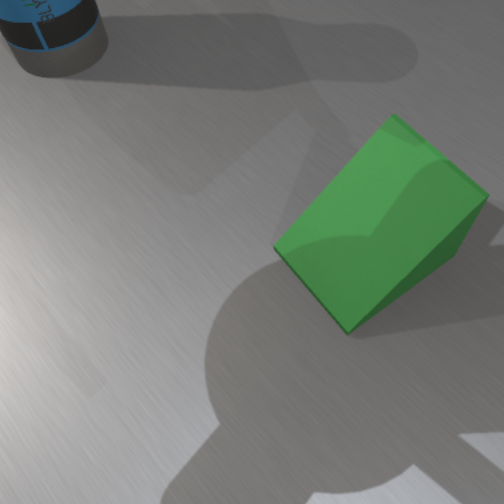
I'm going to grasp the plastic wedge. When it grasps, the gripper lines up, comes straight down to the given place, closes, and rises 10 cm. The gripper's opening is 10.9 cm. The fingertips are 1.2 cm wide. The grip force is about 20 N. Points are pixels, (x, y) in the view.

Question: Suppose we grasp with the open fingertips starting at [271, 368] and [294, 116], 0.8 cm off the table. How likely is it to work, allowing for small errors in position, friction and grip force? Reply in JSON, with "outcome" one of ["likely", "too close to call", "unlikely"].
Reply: {"outcome": "unlikely"}
